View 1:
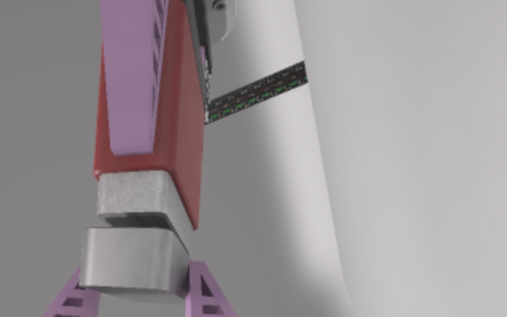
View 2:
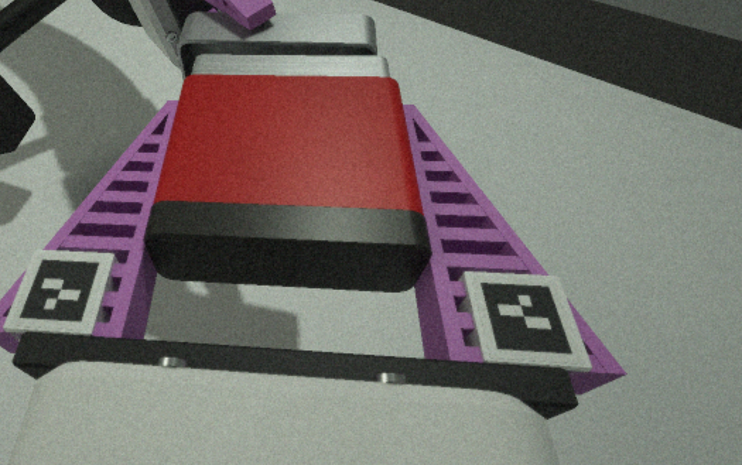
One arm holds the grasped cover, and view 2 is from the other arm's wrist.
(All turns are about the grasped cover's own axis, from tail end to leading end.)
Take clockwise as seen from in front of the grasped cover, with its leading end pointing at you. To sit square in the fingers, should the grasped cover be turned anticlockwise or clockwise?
anticlockwise

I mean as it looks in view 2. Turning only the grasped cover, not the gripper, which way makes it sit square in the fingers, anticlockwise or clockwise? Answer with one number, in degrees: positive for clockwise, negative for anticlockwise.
-13

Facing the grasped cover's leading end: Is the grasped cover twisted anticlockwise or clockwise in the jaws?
clockwise

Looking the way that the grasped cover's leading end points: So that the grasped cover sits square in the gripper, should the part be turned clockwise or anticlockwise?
clockwise
